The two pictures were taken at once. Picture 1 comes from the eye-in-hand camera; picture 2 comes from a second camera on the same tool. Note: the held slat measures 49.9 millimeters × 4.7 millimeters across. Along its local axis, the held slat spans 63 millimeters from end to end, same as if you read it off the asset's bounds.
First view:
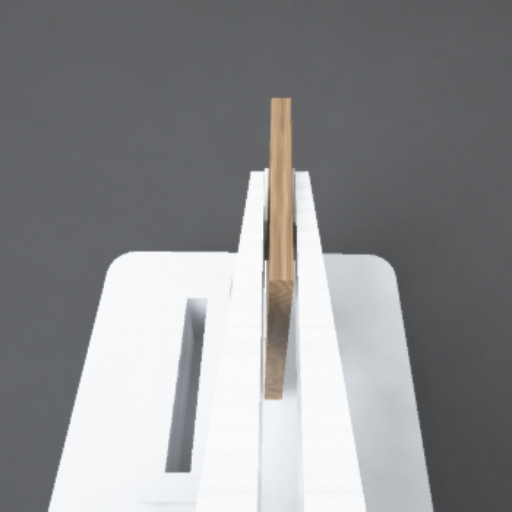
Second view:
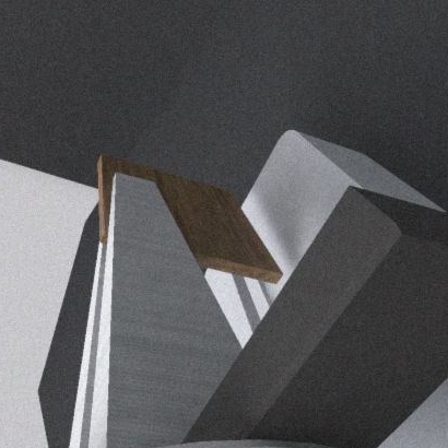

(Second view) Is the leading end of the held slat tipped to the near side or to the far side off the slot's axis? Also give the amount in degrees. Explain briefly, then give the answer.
If it were straight, the held slat would be seen about 61° from end-on
It's seen about 56° from end-on
Its back end leans 61 - 56 = 5° to the near side, so its leading end points to the far side
Final answer: Far side, 5 degrees

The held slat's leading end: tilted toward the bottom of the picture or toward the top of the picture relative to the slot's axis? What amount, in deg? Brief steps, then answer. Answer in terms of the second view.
Leading end at (250, 230)
50 mm back along its center line: (133, 199)
If it were straight, that would be at (131, 194)
The difference has a component of 5.8 px toward the bottom of the picture
At about 2.67 px/mm, that's 5.8 / 2.67 = 2.2 mm
Its back end leans asin(2.2 / 50) = 3° that way, so its leading end points toward the top of the picture
Final answer: Up, 3 degrees
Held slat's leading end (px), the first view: (273, 314)
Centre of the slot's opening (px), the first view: (188, 375)
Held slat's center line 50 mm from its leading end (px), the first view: (279, 212)
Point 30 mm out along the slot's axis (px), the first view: (178, 315)
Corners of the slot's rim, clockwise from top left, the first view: (187, 296), (208, 297), (190, 472), (164, 472)
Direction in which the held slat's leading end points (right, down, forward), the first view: [-0.03, 0.65, 0.76]
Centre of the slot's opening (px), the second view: (250, 309)
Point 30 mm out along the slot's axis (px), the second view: (176, 288)
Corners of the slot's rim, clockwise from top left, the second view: (234, 255), (280, 372), (271, 384), (228, 266)
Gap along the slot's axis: 6.0 mm
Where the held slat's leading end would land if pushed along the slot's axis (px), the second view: (263, 234)
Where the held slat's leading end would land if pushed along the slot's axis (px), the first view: (273, 325)

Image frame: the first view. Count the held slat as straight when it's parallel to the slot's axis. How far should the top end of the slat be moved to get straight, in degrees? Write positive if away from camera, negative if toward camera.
+6°

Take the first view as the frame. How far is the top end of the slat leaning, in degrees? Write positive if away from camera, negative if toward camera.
-6°
